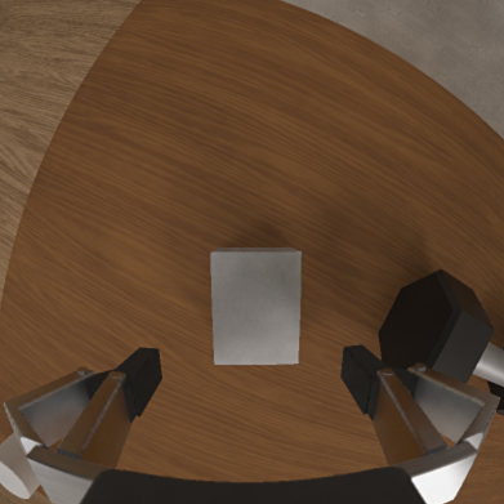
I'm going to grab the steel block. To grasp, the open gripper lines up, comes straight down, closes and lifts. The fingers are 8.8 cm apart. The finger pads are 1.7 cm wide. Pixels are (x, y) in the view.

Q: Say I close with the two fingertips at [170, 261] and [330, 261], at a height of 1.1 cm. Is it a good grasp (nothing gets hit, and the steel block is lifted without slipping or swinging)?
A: Yes.
